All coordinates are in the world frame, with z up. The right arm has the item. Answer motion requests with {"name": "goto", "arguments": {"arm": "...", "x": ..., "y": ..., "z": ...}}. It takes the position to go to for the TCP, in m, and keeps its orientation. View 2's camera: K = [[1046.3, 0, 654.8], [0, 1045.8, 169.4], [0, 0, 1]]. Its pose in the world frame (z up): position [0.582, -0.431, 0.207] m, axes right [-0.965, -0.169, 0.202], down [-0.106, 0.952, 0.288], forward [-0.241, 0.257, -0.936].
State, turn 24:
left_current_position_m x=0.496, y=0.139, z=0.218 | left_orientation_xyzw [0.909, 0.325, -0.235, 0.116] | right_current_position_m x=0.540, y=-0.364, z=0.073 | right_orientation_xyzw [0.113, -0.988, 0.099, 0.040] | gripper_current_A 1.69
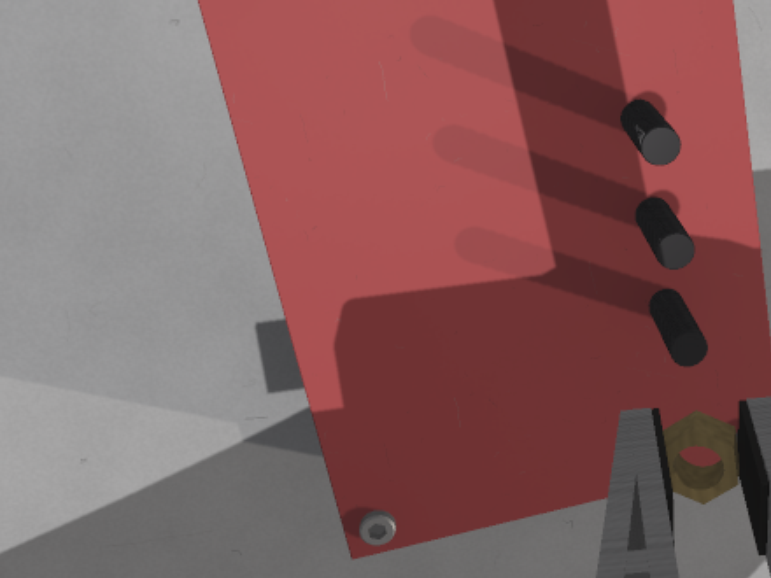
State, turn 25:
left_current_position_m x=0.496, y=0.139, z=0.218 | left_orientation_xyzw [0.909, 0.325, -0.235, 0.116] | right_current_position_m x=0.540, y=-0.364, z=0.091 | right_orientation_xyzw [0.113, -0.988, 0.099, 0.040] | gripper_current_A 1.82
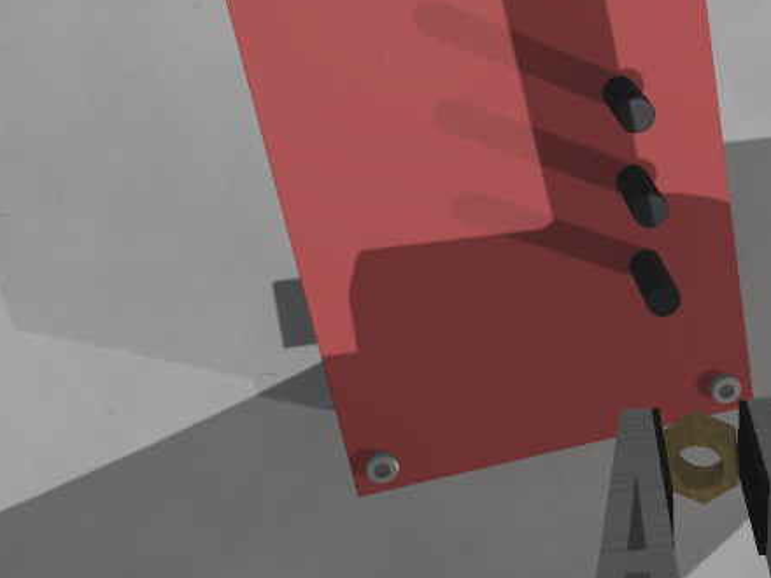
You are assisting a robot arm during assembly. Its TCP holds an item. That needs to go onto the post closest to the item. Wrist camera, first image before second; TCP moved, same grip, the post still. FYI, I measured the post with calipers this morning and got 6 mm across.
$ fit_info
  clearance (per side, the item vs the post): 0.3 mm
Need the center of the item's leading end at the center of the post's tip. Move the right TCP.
{"name": "goto", "arguments": {"arm": "right", "x": 0.538, "y": -0.368, "z": 0.054}}
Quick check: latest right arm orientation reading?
[0.113, -0.988, 0.099, 0.040]
